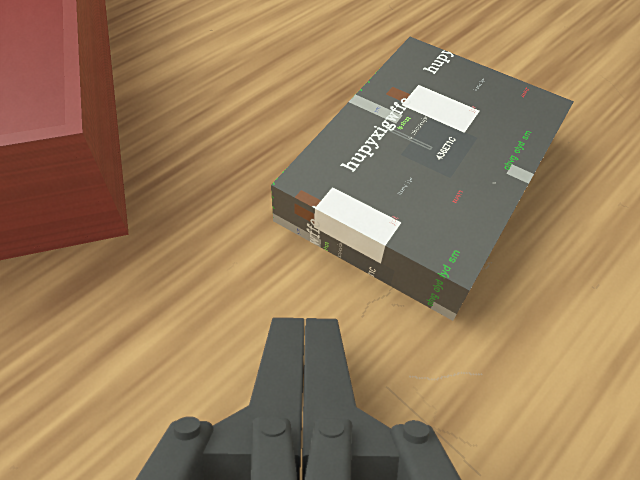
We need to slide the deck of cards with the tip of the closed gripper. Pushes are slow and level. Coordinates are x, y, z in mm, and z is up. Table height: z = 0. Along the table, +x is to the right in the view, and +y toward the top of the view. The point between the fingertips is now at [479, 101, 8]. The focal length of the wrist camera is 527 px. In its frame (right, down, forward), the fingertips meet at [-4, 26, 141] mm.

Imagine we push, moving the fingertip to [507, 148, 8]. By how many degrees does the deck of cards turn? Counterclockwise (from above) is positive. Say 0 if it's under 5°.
0

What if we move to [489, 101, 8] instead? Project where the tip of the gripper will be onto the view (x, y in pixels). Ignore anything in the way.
[342, 338]
